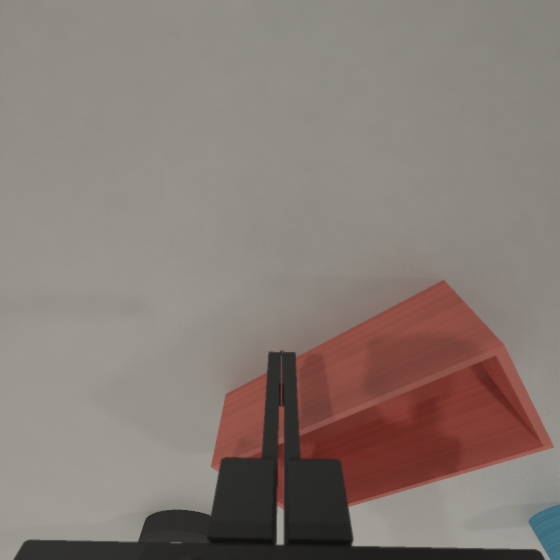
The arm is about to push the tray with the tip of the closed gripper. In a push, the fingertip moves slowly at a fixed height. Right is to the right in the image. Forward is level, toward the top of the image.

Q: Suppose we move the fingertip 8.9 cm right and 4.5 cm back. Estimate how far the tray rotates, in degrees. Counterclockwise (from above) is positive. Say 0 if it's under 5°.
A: -37

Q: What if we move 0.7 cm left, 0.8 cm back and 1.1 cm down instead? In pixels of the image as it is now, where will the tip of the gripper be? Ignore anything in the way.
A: (267, 356)

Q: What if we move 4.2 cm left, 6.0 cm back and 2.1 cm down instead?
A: (211, 404)

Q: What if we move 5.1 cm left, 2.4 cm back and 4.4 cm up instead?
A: (131, 508)

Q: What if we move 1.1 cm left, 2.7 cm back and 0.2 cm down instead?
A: (259, 398)
